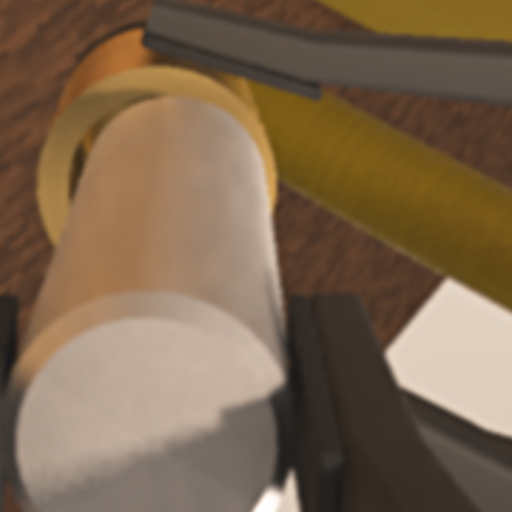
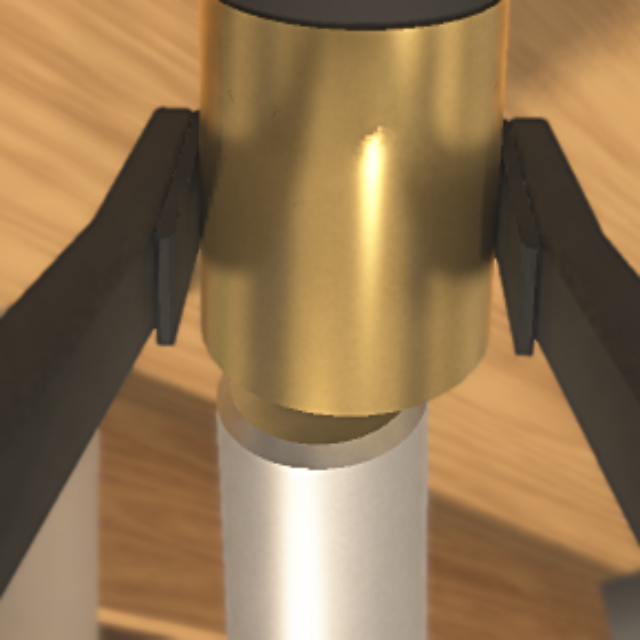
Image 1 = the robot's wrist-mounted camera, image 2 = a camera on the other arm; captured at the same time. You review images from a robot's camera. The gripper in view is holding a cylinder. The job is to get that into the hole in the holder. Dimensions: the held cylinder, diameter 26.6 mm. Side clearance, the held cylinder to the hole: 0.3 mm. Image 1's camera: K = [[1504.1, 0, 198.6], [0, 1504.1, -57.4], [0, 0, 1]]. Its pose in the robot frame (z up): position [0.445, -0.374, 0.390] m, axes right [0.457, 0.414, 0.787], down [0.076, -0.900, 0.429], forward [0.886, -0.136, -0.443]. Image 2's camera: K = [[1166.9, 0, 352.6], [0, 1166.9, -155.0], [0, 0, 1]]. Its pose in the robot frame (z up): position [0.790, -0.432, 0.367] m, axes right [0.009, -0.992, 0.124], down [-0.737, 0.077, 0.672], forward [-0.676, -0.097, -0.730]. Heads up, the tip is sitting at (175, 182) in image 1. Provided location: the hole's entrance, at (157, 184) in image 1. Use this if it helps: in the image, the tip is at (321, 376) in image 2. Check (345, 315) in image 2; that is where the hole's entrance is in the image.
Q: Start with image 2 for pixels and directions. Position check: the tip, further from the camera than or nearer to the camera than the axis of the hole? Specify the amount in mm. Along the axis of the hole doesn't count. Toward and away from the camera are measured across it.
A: Nearer, 1.9 mm
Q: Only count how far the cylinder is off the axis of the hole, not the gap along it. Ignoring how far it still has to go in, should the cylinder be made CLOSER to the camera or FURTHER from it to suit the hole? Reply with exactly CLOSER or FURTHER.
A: FURTHER
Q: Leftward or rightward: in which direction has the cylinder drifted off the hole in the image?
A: Leftward
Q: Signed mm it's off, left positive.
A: 2.8 mm
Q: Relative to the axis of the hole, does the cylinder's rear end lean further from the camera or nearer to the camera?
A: Further
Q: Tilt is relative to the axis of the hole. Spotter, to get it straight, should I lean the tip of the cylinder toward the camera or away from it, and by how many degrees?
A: Away from the camera, 2°
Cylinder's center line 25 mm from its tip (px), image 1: (169, 232)
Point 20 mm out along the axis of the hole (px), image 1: (157, 218)
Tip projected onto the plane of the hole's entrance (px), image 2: (323, 324)
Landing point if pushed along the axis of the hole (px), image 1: (174, 171)
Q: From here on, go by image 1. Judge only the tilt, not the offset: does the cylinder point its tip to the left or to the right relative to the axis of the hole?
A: Right
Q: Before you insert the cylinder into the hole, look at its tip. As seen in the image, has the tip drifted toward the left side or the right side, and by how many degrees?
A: The right side, 2 degrees
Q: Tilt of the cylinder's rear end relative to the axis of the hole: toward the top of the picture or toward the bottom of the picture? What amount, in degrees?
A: Down, 1°
